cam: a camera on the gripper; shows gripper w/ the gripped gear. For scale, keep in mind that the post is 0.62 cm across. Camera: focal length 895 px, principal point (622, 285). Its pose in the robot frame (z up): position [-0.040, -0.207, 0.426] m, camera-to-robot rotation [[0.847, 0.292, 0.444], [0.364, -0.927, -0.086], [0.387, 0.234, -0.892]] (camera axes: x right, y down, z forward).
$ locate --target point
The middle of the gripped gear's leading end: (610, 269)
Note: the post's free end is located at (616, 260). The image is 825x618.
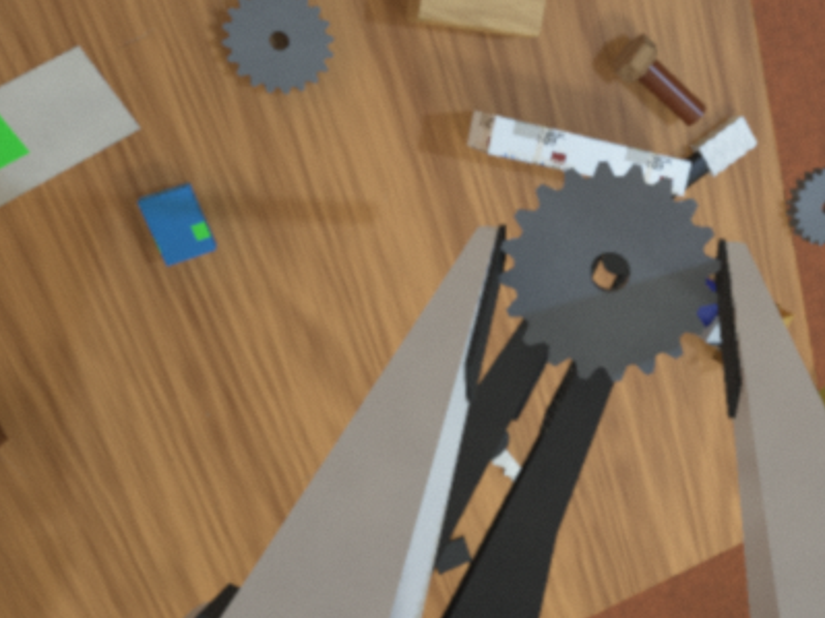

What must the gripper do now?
Move the gripped gear 1 mm right and 1 mm up in the image. Then push it straight on.
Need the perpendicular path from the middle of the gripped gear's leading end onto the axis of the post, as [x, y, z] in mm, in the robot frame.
[0.9, 1.3, 0.4]
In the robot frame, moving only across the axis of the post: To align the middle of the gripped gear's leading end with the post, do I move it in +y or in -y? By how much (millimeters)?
+y, 1 mm
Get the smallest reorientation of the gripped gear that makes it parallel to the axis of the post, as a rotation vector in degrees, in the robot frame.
[0, 0, 0]
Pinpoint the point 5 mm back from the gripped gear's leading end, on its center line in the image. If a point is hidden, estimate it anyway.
(610, 270)
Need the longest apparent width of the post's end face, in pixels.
29 px
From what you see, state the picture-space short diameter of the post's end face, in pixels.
29 px
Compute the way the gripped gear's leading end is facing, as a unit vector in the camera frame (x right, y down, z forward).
[-0.01, -0.09, 1.00]
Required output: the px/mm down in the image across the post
4.7
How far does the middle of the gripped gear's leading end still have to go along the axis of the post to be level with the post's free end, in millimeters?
Hard to tell when looking along the axis: roughly 7 to 27 mm. A side view would settle it.
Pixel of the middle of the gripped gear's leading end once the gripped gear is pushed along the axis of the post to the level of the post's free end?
(610, 264)
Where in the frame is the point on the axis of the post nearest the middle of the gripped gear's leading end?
(616, 264)
